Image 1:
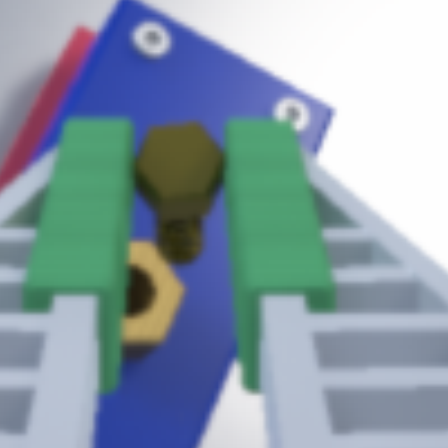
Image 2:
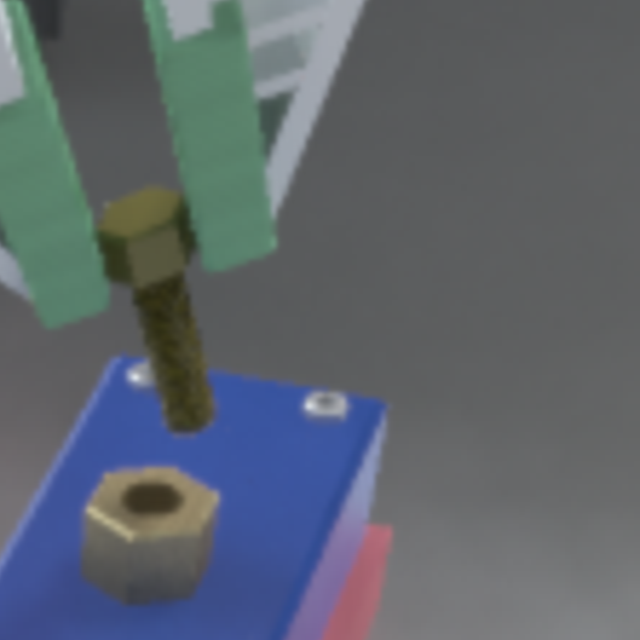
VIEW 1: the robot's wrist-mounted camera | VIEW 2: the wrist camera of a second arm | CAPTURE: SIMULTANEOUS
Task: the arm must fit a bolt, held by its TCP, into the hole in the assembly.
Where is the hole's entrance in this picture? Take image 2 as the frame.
(152, 499)

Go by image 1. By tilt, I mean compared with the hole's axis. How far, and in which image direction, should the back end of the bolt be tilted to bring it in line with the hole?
18° to the right

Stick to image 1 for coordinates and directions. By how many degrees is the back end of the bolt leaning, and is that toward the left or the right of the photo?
18°, toward the left.

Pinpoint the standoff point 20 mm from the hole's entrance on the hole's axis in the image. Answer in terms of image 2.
(173, 300)

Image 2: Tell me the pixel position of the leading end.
(192, 420)

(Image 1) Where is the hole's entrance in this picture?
(128, 290)

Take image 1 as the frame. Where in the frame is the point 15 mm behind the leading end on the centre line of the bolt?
(179, 187)

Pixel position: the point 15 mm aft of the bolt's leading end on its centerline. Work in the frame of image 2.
(156, 277)

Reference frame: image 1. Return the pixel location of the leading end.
(179, 245)

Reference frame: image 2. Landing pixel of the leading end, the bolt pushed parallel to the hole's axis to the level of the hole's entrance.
(185, 478)

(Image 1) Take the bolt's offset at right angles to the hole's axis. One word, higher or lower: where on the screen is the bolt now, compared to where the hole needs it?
higher

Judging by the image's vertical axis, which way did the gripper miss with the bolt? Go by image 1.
Up

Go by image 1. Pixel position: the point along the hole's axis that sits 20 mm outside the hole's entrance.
(189, 225)

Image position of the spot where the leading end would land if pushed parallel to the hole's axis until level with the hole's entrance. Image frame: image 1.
(161, 263)

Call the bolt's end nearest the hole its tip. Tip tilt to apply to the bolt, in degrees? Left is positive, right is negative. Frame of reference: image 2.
+18°

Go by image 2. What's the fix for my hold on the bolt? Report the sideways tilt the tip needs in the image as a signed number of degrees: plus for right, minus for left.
-18°

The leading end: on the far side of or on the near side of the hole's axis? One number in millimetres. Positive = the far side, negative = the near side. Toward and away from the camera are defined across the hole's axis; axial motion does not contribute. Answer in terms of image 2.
+3.9
